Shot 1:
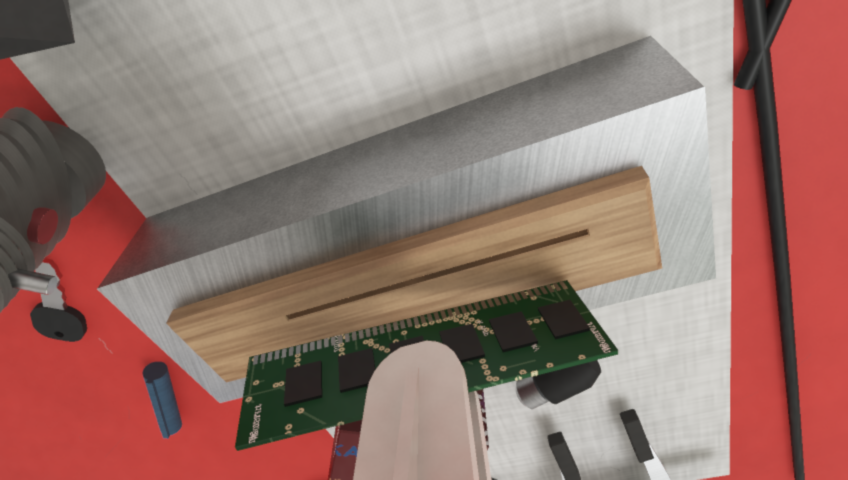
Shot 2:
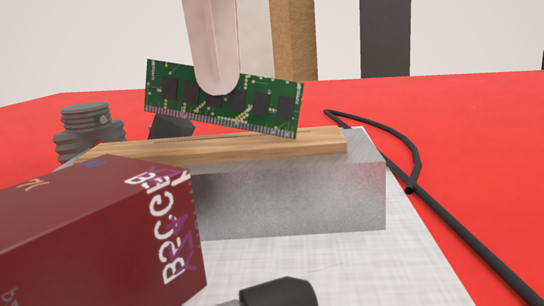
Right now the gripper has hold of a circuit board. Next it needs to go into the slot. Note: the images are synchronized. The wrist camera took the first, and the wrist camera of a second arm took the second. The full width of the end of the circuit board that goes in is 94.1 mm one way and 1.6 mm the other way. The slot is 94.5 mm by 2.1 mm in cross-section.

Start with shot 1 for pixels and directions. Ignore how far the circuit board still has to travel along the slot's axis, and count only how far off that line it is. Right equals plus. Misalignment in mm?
-4.2 mm
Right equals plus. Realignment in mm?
4.2 mm
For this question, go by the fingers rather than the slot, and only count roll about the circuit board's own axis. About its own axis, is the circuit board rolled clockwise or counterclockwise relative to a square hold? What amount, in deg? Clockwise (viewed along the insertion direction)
Clockwise, 13 degrees
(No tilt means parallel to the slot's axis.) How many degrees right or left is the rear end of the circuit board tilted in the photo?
10° right.
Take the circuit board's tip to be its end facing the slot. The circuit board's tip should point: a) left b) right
b
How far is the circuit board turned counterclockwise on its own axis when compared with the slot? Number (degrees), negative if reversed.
-13
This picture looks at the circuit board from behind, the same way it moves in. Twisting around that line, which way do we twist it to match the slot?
Counterclockwise.
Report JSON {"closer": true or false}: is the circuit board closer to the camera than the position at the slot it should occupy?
{"closer": false}
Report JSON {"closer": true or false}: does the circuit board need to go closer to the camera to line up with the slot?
{"closer": true}
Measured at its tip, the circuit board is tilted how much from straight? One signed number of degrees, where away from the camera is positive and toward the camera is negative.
+9°
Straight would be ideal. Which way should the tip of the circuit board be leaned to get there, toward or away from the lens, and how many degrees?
Toward the lens, 9°
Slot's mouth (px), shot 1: (426, 278)
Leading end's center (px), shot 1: (411, 319)
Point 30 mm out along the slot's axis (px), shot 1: (427, 360)
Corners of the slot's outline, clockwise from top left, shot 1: (290, 314), (580, 231), (581, 237), (294, 319)
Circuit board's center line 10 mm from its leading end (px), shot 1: (417, 341)
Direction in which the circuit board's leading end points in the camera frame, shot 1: [-0.17, -0.49, 0.85]
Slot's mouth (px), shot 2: (231, 136)
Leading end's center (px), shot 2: (216, 124)
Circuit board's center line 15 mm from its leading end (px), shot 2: (219, 98)
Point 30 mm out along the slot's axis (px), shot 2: (225, 86)
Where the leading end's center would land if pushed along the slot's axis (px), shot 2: (218, 140)
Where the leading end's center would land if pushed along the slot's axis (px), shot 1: (412, 296)
